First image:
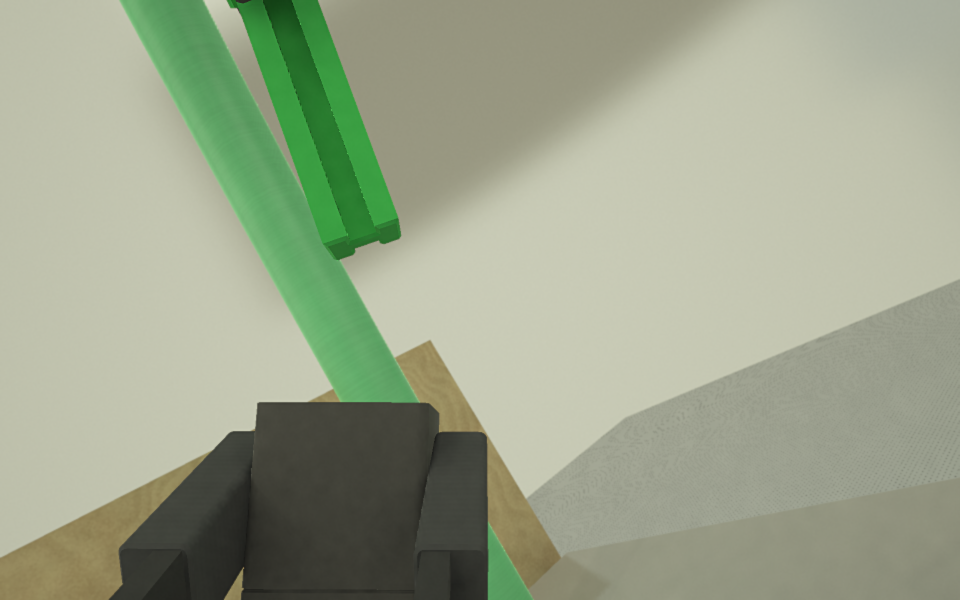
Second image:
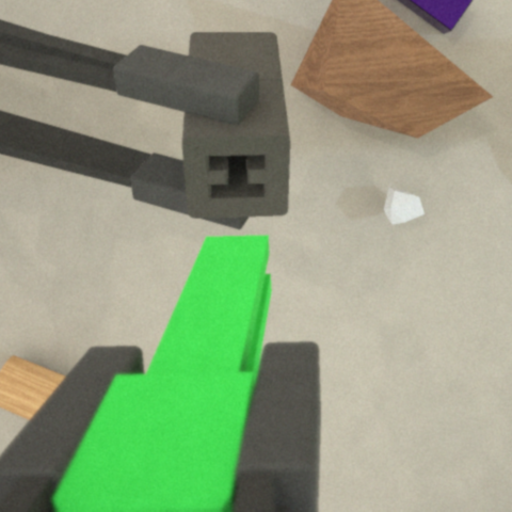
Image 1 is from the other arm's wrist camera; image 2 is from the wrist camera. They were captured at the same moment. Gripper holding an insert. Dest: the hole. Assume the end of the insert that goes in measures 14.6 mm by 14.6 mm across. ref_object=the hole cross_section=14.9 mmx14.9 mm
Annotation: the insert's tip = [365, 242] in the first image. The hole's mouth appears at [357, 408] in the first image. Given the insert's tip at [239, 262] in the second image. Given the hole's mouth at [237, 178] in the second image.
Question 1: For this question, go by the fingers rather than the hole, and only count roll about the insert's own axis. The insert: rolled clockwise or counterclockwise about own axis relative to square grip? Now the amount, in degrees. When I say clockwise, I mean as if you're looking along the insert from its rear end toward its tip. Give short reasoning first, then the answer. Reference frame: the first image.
Across its tip, its midline runs from [332, 253] to [398, 231]
Square in the fingers, that would run from [332, 253] to [398, 231]
So it's rolled about 0°
Answer: 0°
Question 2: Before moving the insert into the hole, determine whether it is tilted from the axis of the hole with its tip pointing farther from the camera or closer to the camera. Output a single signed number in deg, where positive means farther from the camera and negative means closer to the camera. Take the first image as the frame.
4
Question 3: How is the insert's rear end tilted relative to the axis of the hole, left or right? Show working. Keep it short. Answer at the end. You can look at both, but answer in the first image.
Tip at [365, 242]
50 mm back along its center line: [282, 14]
If it were straight, that would be at [376, 19]
The difference has a component of 92.7 px left
At about 4.97 px/mm, that's 92.7 / 4.97 = 18.7 mm
Its rear end leans asin(18.7 / 50) = 22° that way, so its tip points right
Answer: Left
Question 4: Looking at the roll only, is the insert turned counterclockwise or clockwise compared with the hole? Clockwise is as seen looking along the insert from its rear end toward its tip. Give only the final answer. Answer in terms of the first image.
Counterclockwise
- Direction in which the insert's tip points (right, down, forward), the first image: [0.35, 0.93, -0.09]
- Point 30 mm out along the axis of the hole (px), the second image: [239, 256]
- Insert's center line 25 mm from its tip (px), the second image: [224, 314]
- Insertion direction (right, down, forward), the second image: [-0.12, -0.64, 0.76]
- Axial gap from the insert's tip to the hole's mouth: 31.9 mm
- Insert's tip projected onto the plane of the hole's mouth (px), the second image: [237, 178]
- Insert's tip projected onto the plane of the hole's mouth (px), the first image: [357, 408]
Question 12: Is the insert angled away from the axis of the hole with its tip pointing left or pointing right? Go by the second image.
Right
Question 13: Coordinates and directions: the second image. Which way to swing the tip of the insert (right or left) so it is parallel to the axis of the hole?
Left
